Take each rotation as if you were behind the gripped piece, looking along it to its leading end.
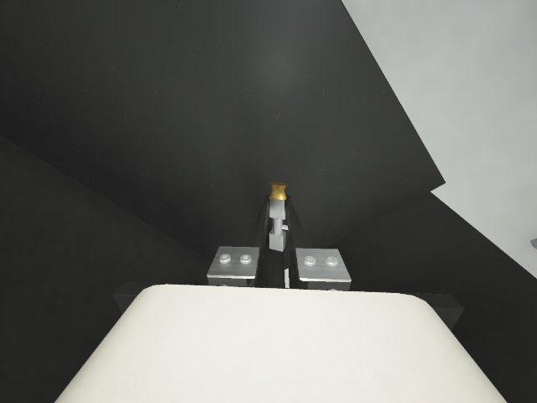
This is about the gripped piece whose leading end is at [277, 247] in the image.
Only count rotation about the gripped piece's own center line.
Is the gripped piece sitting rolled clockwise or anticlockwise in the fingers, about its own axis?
Clockwise
